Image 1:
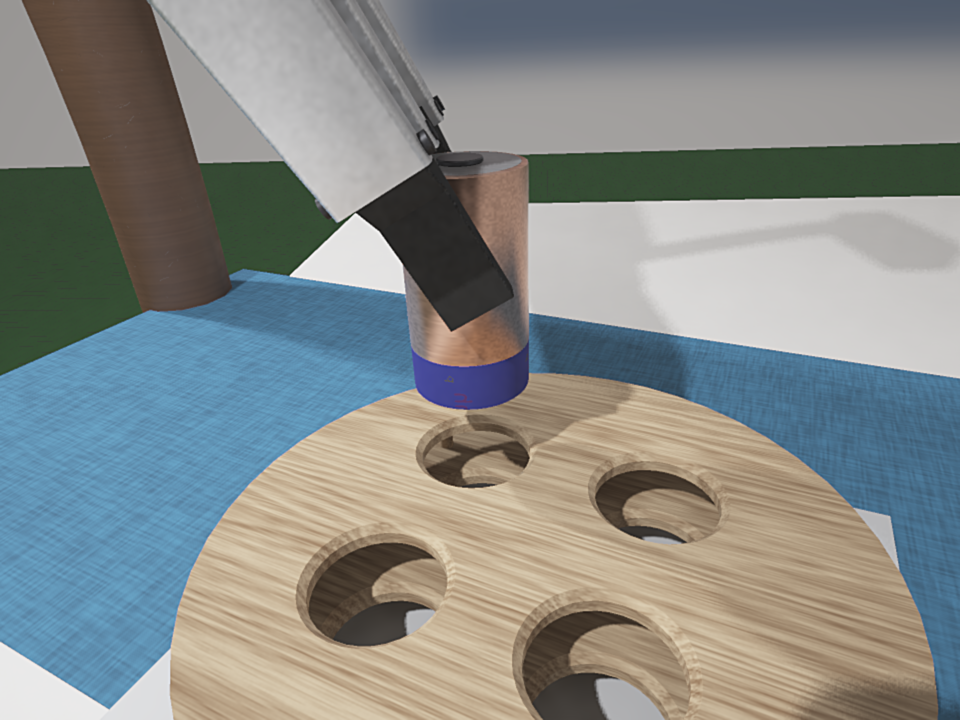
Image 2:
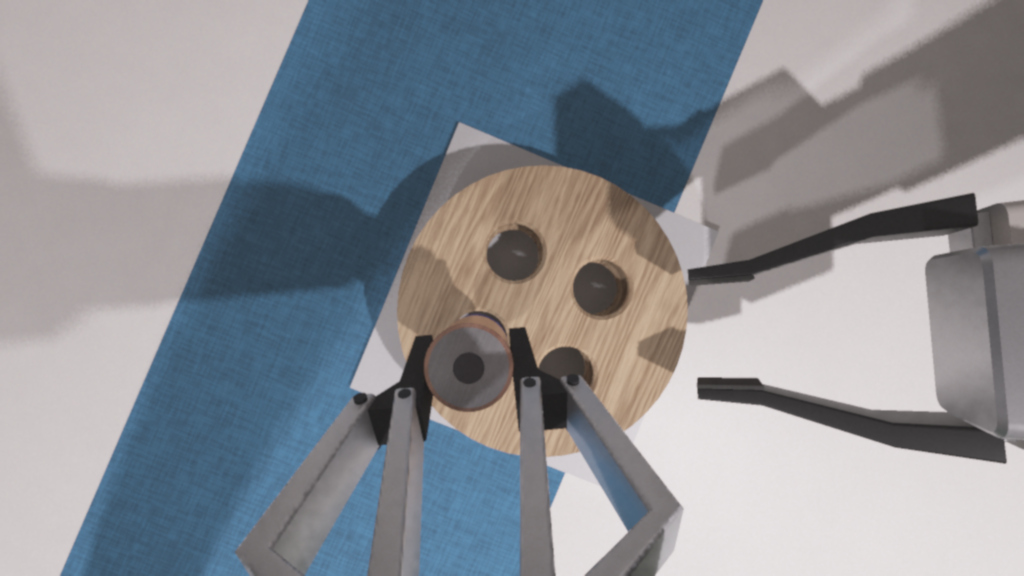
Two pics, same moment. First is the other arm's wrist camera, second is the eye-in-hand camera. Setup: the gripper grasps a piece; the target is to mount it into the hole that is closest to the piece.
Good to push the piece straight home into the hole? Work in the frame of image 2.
Yes. It's lined up and straight, so guide it straight in.
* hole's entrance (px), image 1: (476,448)
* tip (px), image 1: (472,379)
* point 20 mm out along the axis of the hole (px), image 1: (472,393)
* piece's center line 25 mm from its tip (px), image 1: (467,299)
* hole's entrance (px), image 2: (478,340)
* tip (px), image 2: (475,345)
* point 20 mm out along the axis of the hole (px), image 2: (476,344)
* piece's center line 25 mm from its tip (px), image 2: (473,353)
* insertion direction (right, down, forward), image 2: [-0.04, 0.00, 1.00]
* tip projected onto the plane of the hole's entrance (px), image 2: (478,340)
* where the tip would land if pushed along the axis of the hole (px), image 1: (475,447)
